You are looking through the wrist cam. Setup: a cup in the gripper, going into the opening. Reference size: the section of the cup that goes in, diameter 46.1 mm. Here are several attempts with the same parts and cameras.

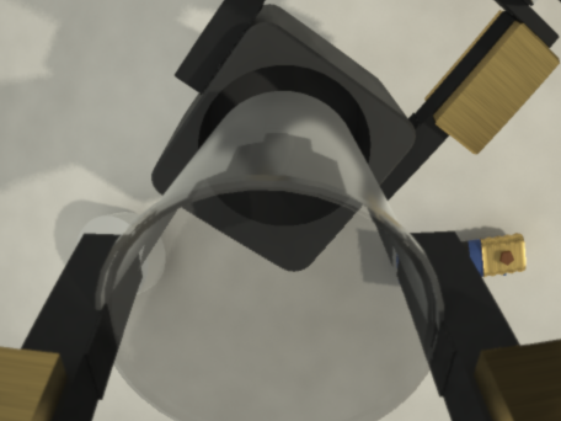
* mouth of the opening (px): x=284, y=150
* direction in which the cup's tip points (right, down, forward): [0.04, -0.33, 0.94]
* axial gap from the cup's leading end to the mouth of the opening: 12.7 mm

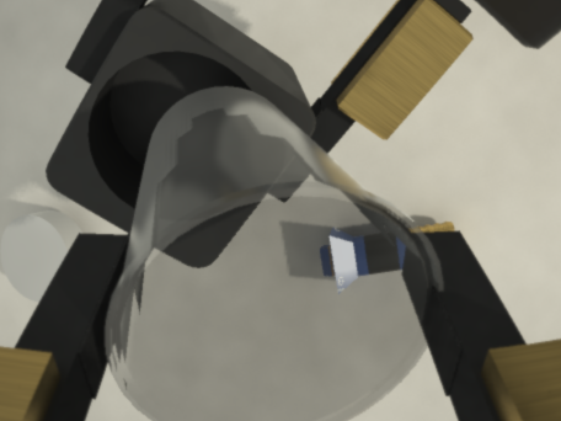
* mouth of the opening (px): x=176, y=141
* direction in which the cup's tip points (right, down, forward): [-0.22, -0.35, 0.91]
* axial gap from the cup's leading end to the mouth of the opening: 6.5 mm

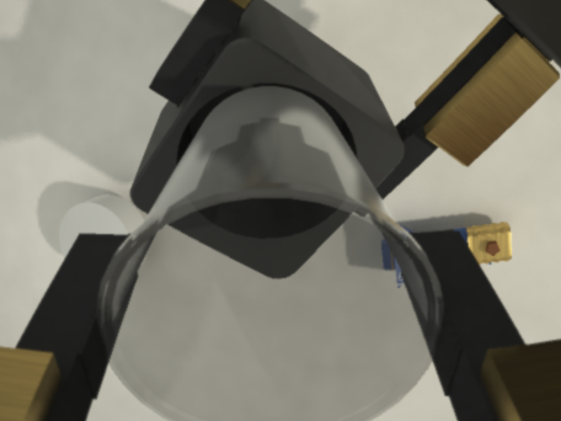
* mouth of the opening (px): x=267, y=167
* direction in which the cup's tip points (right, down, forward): [-0.02, -0.36, 0.93]
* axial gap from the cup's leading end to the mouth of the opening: 2.9 mm
